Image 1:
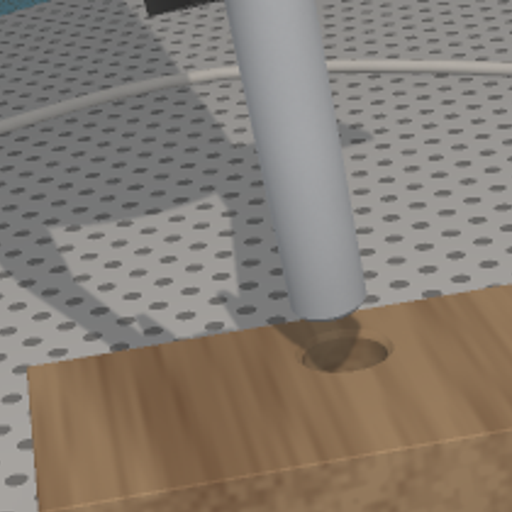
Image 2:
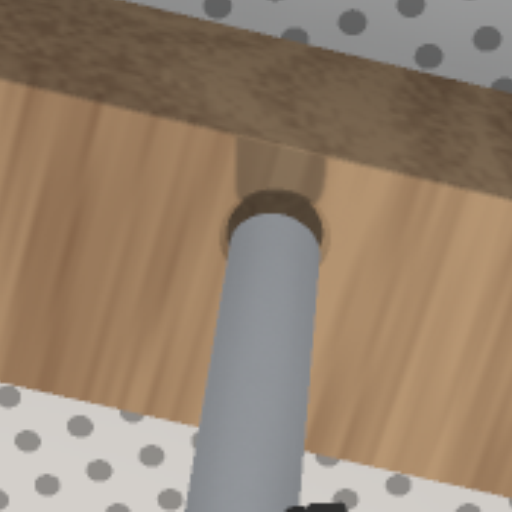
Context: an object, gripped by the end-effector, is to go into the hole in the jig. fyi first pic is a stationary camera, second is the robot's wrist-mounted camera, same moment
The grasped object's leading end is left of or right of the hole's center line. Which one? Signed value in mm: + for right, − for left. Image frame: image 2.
-0.1
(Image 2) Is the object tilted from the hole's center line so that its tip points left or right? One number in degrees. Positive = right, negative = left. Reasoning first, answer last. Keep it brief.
Tip at [275, 247]
30 mm back along its center line: [256, 398]
If it were straight, that would be at [286, 388]
The difference has a component of 31.3 px left
At about 7.45 px/mm, that's 31.3 / 7.45 = 4.2 mm
Its back end leans asin(4.2 / 30) = 8° that way, so its tip points right
So: 8
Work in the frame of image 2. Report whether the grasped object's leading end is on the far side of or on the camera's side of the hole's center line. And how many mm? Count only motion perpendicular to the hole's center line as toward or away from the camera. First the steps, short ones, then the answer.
Image 2: tip at [275, 247], hole at [275, 237]
Image 1: tip at [329, 303], hole at [344, 350]
Let g be the gap along the axis, d the offset away from image 2's camera, and s the offset to the right in image 2
s ≈ -0.1 mm
In image 2 it looks 1.4 mm out along the axis: 0.58 g + 0.81 d = 1.4
In image 1 it looks 8.5 mm out along the axis: 0.9 g - 0.37 d + 0.21 s = 8.5
Solving: g = 7.9 mm, d = -3.9 mm
So: camera's side, 3.9 mm
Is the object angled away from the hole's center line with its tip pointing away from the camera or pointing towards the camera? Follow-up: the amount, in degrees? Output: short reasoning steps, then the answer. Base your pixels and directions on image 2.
Tip at [275, 247]
30 mm back along its center line: [256, 398]
If it were straight, that would be at [286, 388]
The difference has a component of 9.3 px away from the camera
At about 6.3 px/mm, that's 9.3 / 6.3 = 1.5 mm
Its back end leans asin(1.5 / 30) = 3° that way, so its tip points towards the camera
So: towards, 3°
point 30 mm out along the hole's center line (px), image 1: [331, 188]
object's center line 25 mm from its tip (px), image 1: [304, 175]
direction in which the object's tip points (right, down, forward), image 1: [0.22, 0.74, 0.64]
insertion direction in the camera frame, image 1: [0.12, 0.82, 0.56]
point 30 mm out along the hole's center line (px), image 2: [286, 372]
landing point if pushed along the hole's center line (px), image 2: [272, 216]
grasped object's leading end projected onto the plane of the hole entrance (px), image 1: [332, 343]
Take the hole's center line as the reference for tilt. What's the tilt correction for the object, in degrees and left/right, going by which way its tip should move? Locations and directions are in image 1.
6° left
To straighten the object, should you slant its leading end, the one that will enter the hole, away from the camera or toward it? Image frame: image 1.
toward
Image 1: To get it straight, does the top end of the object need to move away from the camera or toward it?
Away
